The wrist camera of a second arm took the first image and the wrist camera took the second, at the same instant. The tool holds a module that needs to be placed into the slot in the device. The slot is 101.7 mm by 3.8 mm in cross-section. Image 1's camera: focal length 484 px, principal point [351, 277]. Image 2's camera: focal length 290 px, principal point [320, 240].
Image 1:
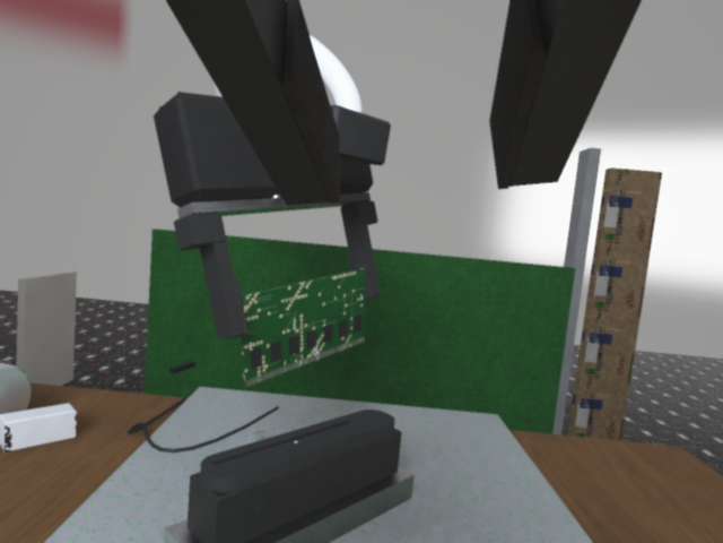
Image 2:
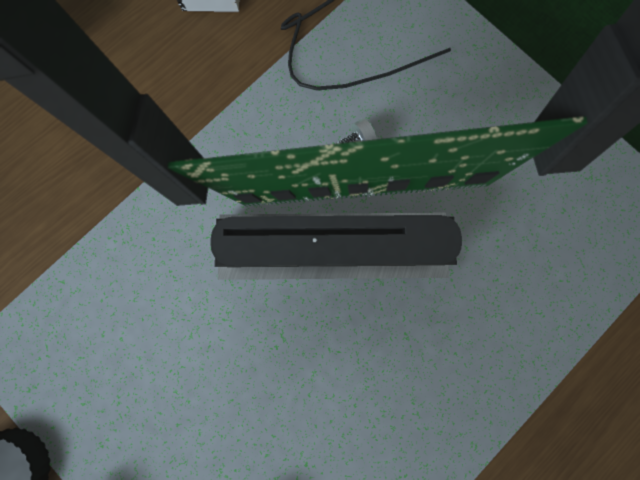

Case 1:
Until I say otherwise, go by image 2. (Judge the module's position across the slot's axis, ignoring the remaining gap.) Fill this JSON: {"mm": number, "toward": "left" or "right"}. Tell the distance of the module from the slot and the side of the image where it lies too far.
{"mm": 19, "toward": "right"}

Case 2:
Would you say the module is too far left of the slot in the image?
No

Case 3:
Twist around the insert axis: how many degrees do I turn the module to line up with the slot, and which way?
2°, clockwise

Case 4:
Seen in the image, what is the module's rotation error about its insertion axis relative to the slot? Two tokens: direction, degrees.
anticlockwise 2

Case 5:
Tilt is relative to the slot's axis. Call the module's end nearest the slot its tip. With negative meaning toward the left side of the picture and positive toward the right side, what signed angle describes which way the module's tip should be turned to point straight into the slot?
-9°

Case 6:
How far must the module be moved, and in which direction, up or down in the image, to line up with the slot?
10 mm down

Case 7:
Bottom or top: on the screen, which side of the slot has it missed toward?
top
